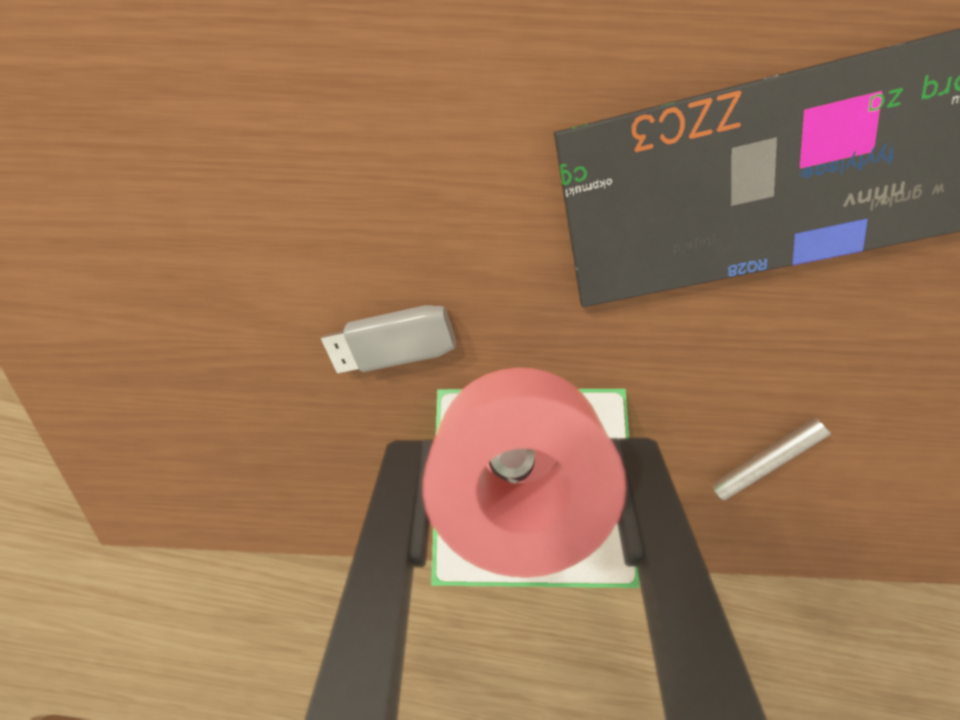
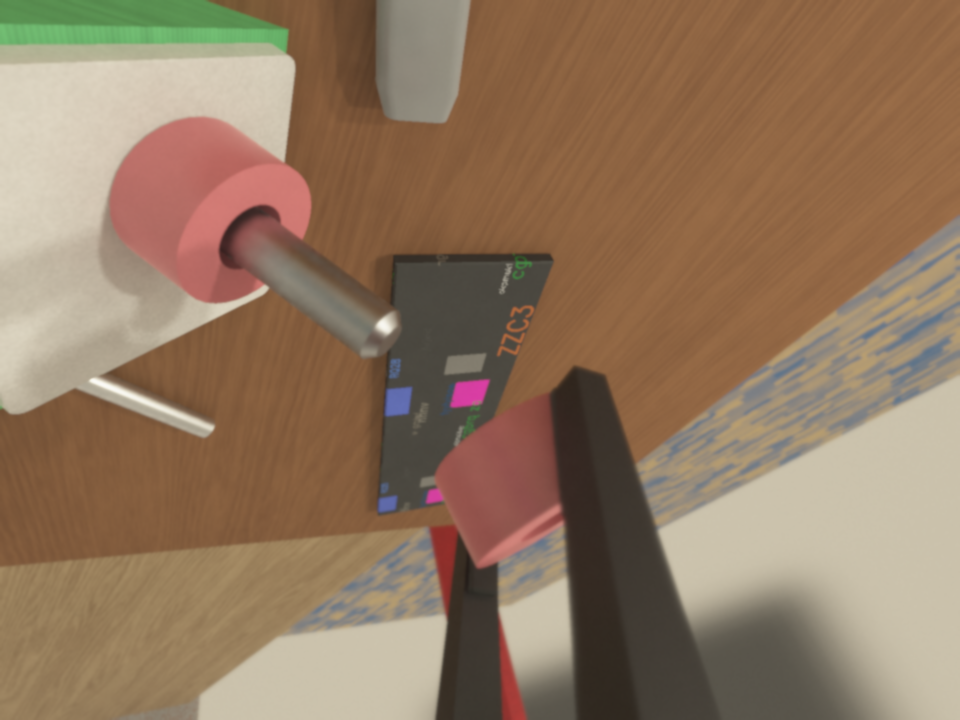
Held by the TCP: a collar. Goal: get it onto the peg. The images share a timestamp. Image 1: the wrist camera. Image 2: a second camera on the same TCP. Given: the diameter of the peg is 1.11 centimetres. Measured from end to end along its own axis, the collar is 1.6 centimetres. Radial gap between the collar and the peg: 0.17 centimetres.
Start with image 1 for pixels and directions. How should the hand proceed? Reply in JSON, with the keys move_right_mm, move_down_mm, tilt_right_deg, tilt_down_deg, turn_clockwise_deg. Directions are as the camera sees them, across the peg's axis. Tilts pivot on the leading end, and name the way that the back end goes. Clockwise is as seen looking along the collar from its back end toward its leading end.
{"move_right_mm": -1.2, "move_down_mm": -0.3, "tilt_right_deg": 0, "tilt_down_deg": -29, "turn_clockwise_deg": 0}
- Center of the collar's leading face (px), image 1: (519, 447)
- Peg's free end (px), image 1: (512, 453)
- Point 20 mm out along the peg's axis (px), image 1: (512, 448)
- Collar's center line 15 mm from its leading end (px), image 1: (523, 489)
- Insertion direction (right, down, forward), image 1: [0.04, 0.25, 0.97]
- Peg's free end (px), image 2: (389, 341)
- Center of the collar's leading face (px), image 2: (510, 439)
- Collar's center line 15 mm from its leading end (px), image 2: (555, 514)
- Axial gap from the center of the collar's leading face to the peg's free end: 0.0289 m
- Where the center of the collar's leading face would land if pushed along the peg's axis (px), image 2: (386, 346)
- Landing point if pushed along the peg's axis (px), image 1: (517, 455)

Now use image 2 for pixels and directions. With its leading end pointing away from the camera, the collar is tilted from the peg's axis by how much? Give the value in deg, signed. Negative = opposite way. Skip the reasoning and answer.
20

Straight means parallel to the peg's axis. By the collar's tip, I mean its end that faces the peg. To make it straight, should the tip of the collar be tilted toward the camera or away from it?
The tip should be tilted 20° toward the camera.

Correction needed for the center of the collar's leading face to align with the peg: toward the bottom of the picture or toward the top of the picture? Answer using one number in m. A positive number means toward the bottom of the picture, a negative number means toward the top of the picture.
-0.0011

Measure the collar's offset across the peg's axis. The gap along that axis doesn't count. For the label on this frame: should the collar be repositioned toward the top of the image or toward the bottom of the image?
Top
